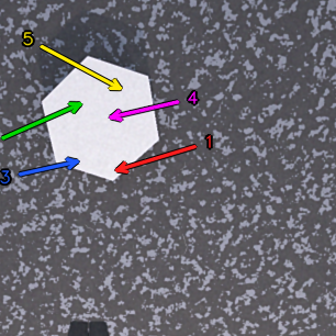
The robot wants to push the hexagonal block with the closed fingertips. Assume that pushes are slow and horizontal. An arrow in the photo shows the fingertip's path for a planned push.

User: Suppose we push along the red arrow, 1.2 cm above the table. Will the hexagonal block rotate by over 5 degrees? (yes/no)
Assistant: yes
